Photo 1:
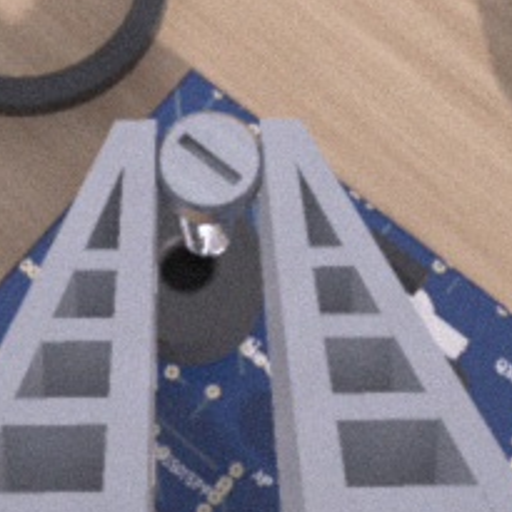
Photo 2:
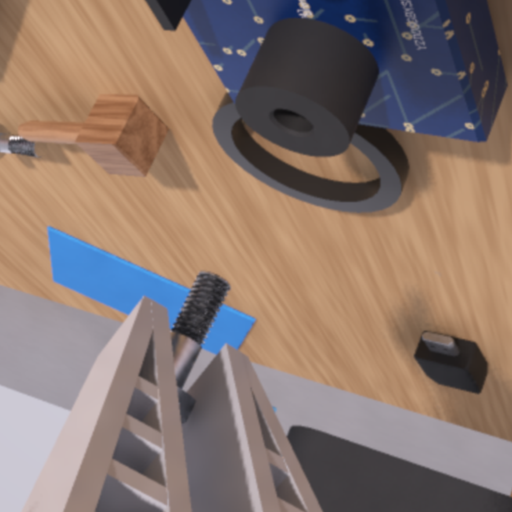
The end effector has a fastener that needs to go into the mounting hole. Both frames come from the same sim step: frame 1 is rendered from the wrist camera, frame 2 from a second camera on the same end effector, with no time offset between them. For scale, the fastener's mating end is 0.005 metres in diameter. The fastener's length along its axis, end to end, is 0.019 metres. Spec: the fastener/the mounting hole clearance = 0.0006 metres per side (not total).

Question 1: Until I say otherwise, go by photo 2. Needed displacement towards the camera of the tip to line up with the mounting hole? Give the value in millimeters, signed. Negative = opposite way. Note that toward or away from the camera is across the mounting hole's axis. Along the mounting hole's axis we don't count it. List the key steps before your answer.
Photo 2: tip at (215, 278), mounting hole at (291, 123)
Photo 1: tip at (206, 232), mounting hole at (186, 264)
Let g be the gap along the axis, d the offset away from photo 2's camera, and s the offset to the right in photo 2
s ≈ -0.8 mm
In photo 2 it looks 23.1 mm out along the axis: 0.89 g + 0.45 d = 23.1
In photo 1 it looks 3.0 mm out along the axis: 0.26 g + 0.93 d - 0.27 s = 3.0
Solving: g = 28.5 mm, d = -5.0 mm
So: -5.0

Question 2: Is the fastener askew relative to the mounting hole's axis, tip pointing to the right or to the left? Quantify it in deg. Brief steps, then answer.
Tip at (215, 278)
10 mm back along its center line: (183, 344)
If it were straight, that would be at (185, 345)
The difference has a component of 2.4 px to the left
At about 7.61 px/mm, that's 2.4 / 7.61 = 0.3 mm
Its tail end leans asin(0.3 / 10) = 2° that way, so its tip points to the right
So: right, 2 deg

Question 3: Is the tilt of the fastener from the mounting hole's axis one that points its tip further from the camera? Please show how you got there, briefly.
Tip at (215, 278)
10 mm back along its center line: (183, 344)
If it were straight, that would be at (185, 345)
The difference has a component of 0.7 px further from the camera
At about 1.81 px/mm, that's 0.7 / 1.81 = 0.4 mm
Its tail end leans asin(0.4 / 10) = 2° that way, so its tip points nearer to the camera
So: no
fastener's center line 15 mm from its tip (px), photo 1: (208, 177)
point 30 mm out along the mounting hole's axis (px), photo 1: (181, 183)
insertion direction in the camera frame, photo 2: [0.40, -0.86, 0.32]
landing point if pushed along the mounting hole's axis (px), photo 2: (293, 106)
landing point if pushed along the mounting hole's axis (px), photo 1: (208, 302)
